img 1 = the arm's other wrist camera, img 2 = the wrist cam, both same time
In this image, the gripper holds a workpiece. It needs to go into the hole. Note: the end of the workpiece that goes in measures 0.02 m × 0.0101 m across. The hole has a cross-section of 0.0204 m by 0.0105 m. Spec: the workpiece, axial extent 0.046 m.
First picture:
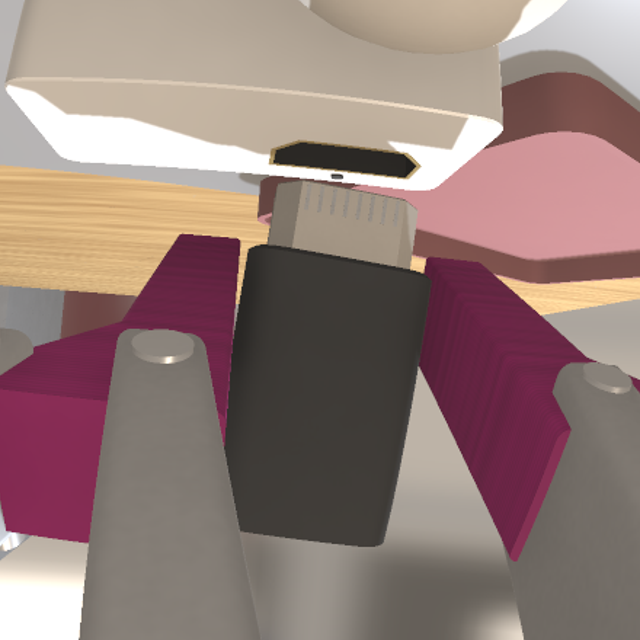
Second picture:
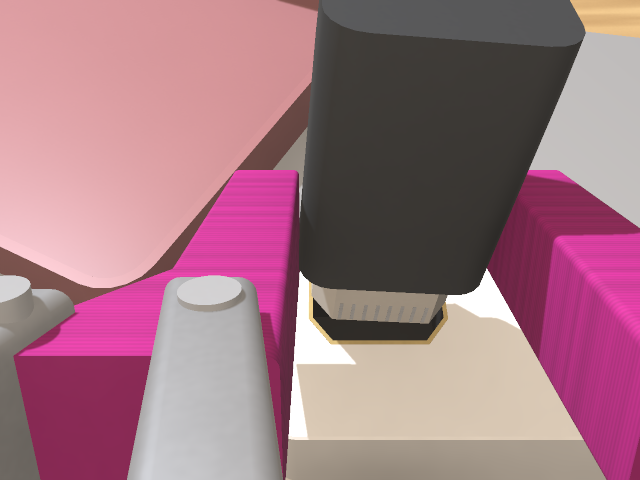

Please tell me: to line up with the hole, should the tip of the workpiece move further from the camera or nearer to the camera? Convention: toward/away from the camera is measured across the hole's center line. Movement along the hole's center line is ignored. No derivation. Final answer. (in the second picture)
further
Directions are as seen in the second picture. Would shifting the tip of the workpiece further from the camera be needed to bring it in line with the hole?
yes
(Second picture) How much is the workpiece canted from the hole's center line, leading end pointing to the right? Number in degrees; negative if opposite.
-4
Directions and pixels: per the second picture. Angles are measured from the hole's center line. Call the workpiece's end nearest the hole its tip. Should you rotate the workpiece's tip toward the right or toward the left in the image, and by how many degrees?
Toward the right, 4°
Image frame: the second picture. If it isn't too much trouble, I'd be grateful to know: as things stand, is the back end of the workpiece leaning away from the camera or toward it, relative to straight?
Away
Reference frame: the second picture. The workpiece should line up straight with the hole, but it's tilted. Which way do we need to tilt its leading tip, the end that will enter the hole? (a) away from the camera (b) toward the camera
a
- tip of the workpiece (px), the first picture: (348, 196)
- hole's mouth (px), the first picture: (346, 159)
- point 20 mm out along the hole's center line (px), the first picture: (338, 298)
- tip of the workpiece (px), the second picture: (378, 294)
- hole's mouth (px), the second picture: (377, 311)
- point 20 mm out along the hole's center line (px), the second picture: (388, 228)
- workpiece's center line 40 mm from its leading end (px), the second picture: (436, 57)
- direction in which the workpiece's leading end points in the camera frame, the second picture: [-0.08, 0.68, 0.73]
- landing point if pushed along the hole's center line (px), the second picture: (375, 315)
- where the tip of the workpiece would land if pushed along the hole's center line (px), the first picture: (350, 158)
